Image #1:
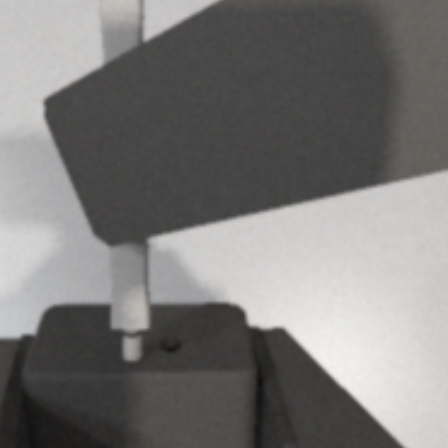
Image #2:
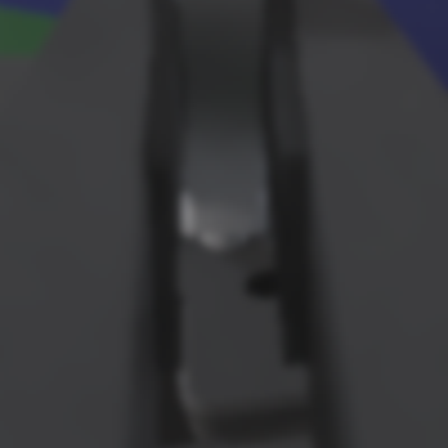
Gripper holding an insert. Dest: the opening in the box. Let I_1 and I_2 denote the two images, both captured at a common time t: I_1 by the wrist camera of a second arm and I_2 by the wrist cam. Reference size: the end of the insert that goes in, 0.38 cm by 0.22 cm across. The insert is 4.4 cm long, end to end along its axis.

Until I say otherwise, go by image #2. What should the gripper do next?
Swing the insert's rear end 7° to the left, pivoting on its tip. Move the insert 2.7 mm to the right and 5.3 mm toward the viewer. Then guide it straight in.
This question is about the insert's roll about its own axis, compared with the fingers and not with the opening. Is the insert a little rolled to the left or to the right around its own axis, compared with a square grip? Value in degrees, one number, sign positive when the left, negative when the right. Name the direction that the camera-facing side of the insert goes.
0
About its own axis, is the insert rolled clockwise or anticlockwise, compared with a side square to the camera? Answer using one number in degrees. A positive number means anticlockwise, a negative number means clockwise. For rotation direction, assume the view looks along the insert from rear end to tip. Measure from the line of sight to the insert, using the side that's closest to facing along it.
1
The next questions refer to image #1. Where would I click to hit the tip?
(132, 355)
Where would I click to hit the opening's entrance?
(170, 345)
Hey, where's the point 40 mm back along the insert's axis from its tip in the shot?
(122, 10)
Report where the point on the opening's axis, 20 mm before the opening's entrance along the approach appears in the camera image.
(168, 193)
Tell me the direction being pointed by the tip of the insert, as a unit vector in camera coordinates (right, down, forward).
[0.01, 0.95, 0.32]
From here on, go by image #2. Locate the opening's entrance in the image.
(268, 284)
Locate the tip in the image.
(224, 237)
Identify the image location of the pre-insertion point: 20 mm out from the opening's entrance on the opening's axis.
(238, 157)
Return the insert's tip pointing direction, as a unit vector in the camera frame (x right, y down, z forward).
[-0.04, 0.67, 0.74]
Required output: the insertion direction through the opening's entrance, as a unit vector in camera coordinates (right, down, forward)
[0.09, 0.66, 0.75]
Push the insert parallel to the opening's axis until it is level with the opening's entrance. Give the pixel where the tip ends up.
(224, 239)
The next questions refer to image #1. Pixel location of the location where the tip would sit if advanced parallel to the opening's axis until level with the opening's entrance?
(132, 358)
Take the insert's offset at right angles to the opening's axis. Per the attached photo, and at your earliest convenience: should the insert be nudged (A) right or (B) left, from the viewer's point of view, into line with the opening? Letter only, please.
A
